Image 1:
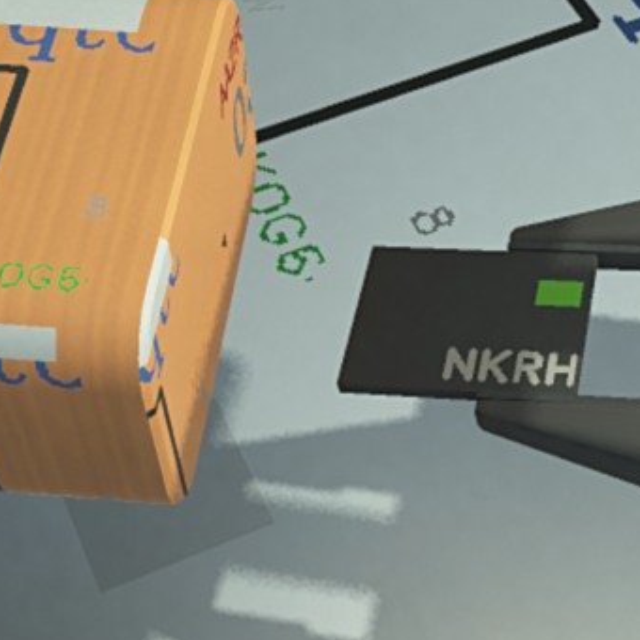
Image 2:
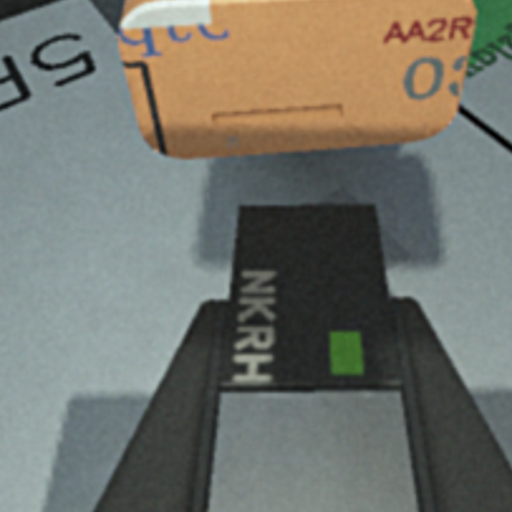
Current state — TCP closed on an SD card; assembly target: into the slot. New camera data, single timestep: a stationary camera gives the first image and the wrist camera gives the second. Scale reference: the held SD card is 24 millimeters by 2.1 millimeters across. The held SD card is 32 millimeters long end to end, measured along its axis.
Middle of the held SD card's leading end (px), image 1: (355, 317)
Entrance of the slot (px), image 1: (209, 311)
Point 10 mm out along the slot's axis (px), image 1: (283, 317)
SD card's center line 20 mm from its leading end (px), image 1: (498, 324)
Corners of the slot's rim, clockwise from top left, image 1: (224, 231), (227, 247), (194, 396), (191, 381)
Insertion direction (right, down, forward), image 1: [-1.00, -0.07, 0.04]
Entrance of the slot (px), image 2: (277, 115)
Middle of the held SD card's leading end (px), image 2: (307, 208)
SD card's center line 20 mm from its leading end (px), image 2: (309, 307)
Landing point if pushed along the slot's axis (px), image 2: (297, 129)
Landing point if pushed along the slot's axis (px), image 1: (218, 307)
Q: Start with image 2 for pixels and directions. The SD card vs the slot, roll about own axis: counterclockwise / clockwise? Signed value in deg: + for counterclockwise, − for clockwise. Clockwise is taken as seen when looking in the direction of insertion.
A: 0
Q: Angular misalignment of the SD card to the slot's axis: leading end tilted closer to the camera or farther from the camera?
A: Farther
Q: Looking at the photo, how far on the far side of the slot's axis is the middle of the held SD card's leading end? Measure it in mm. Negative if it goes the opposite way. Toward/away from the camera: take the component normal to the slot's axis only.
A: 4.5
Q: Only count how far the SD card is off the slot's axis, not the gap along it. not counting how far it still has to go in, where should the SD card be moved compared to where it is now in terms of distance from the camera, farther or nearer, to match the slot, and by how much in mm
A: nearer, 4.5 mm
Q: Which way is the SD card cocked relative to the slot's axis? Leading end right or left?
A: Right
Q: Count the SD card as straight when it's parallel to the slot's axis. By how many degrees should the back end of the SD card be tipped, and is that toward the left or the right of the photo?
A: 4°, toward the right.
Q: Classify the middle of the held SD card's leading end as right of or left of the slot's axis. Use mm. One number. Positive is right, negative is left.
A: 3.8
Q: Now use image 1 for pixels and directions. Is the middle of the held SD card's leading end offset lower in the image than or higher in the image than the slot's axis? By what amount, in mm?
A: 0.7 mm higher
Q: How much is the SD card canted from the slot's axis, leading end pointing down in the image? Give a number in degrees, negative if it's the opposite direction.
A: 1
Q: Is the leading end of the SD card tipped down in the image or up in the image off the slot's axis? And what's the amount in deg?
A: 1° down
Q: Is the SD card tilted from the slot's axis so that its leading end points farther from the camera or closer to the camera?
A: Farther
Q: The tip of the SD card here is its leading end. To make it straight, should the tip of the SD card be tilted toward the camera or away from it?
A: The tip should be tilted 10° toward the camera.
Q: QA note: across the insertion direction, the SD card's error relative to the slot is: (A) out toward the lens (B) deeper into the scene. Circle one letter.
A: B
